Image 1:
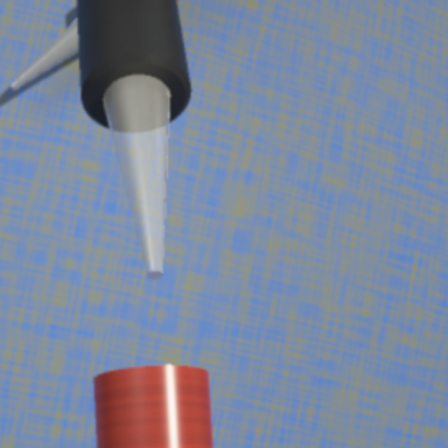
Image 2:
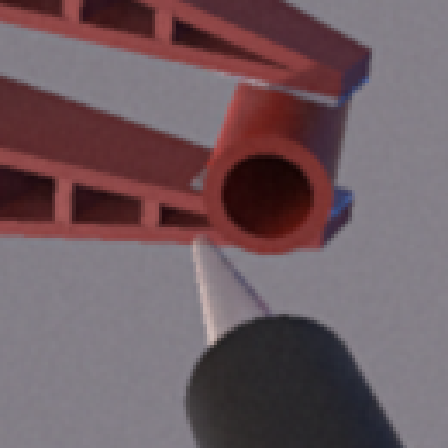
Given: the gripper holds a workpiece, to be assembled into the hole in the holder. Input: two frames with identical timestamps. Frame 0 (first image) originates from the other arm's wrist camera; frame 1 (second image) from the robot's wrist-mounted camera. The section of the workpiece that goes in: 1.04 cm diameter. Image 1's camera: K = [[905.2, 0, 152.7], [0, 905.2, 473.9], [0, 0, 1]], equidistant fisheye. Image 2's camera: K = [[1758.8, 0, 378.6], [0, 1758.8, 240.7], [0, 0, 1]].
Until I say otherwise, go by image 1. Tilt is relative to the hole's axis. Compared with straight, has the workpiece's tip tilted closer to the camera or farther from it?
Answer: Closer to the camera.

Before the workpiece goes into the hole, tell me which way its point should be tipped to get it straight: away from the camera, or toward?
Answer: Away

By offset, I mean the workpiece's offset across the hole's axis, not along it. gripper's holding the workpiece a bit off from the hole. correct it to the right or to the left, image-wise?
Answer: to the left

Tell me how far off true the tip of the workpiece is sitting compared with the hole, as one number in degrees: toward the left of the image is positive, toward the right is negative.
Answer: -2°

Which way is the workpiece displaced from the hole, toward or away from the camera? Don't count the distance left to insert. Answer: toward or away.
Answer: toward

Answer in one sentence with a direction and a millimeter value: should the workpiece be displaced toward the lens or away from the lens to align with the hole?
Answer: It should be displaced 6.2 mm away from the lens.
